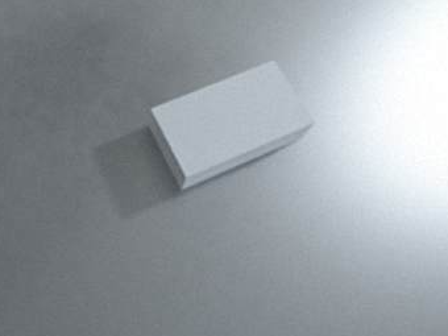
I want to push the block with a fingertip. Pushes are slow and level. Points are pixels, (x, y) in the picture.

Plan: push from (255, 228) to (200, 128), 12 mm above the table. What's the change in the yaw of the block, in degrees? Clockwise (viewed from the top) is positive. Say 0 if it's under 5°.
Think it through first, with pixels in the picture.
In the picture, it goes mostly up.
The center of mass is at (228, 123).
The push's line passes left of the center of mass.
Pushing up, left of the center of mass, turns it clockwise.
Answer: 43
